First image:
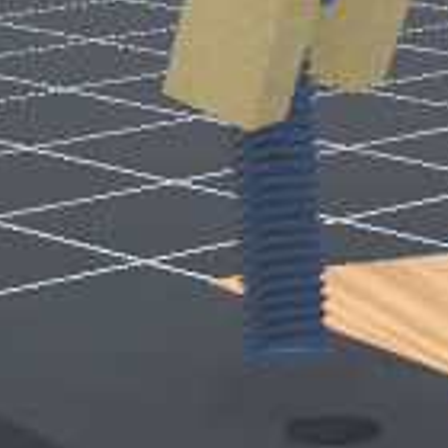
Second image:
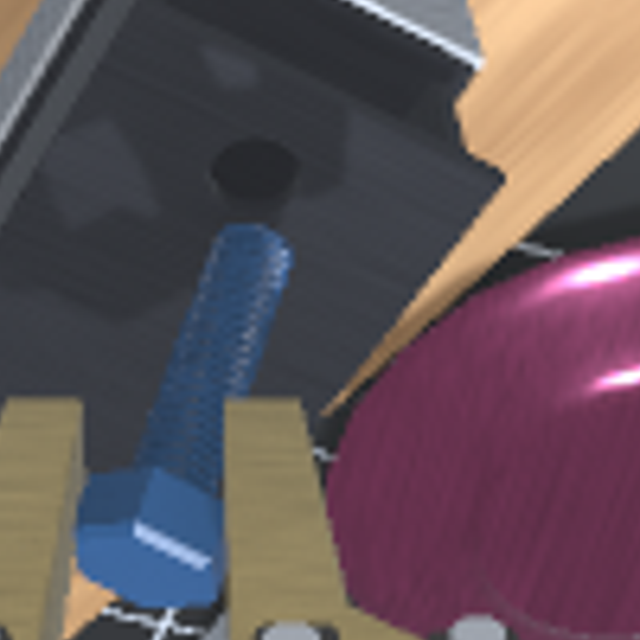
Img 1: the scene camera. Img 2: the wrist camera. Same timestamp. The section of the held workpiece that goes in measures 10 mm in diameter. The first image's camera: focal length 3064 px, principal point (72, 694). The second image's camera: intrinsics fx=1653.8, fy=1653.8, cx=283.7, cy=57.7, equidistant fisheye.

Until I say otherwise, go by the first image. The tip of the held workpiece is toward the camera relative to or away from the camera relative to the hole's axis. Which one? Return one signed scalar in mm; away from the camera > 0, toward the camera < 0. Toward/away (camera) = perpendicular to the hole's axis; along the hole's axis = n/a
2.8

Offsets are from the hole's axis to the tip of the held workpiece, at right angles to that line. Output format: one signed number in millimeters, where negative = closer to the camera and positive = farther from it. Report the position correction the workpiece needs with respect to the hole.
-2.8

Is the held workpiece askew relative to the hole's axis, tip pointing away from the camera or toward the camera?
toward

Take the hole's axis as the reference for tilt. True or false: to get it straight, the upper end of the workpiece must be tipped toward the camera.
True

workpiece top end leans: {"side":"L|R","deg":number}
{"side":"L","deg":4}
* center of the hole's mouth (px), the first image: (332, 430)
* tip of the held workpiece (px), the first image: (287, 358)
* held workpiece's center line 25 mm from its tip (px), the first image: (272, 130)
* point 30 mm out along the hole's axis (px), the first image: (334, 158)
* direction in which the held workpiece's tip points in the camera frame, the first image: [0.07, 1.00, 0.01]
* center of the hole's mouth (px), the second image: (255, 177)
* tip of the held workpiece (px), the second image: (254, 248)
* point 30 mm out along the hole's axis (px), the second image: (261, 328)
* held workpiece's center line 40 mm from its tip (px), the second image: (159, 518)
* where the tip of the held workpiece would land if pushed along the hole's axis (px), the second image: (253, 214)
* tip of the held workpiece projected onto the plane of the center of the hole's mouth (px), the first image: (287, 423)
